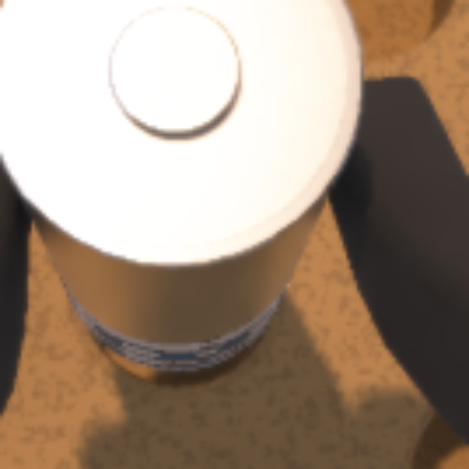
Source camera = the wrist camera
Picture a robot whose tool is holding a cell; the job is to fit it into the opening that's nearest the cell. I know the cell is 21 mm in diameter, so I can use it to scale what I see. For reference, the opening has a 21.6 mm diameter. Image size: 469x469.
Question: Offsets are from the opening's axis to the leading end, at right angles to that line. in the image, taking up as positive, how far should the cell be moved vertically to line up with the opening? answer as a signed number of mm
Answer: -2 mm
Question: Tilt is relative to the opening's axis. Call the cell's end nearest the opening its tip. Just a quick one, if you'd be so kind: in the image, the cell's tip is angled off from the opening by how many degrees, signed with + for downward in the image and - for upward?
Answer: +5°
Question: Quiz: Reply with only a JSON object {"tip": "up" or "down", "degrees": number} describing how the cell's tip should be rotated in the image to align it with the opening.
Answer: {"tip": "up", "degrees": 5}
